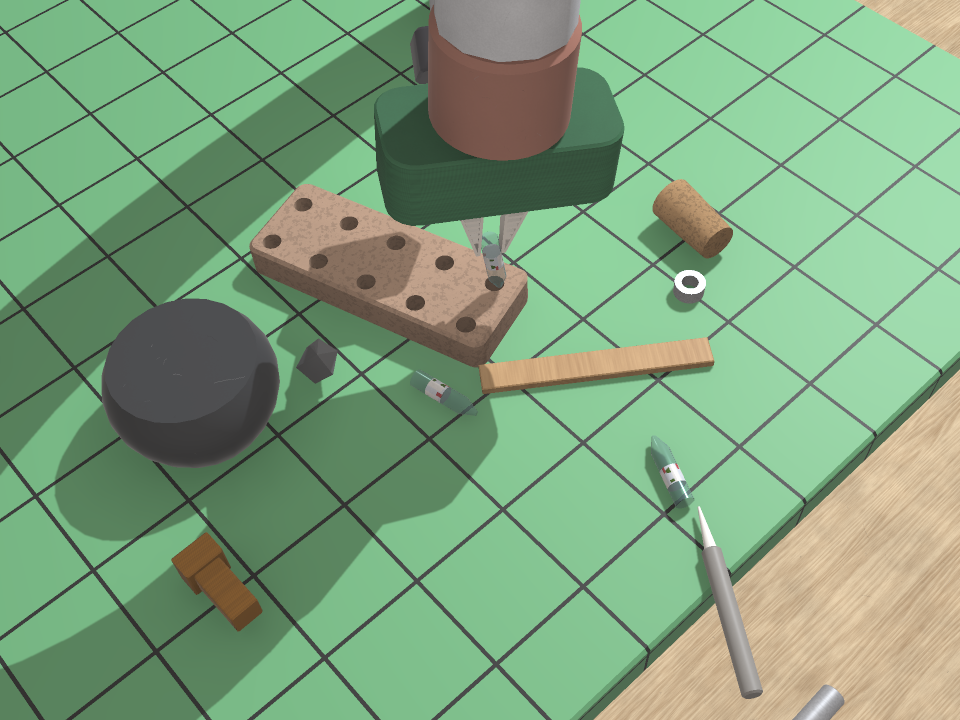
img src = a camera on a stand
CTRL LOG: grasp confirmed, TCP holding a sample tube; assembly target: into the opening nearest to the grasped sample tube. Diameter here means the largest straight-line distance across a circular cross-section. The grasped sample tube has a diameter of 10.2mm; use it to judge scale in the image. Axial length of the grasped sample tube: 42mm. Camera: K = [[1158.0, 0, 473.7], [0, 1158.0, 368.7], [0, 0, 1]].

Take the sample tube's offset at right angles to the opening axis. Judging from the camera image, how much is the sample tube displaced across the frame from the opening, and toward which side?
3 mm toward the right

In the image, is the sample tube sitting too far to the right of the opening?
Yes

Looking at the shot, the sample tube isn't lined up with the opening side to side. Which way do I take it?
Left

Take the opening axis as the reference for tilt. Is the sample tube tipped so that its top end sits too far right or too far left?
left

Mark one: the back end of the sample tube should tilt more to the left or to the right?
right

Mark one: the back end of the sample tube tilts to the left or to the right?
left

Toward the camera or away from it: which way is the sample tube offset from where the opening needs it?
Toward
